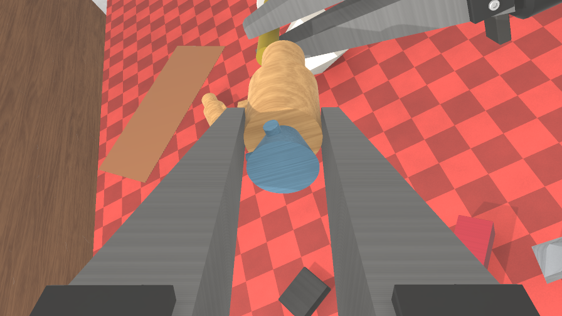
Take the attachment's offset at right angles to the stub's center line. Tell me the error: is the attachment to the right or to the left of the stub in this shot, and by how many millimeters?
To the right, 6.4 millimeters
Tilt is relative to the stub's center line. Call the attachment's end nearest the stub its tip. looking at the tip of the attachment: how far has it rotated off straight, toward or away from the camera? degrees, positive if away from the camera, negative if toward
-5°
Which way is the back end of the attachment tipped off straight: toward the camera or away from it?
The back end is tipped away from the camera.
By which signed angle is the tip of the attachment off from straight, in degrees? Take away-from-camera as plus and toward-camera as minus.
-5°
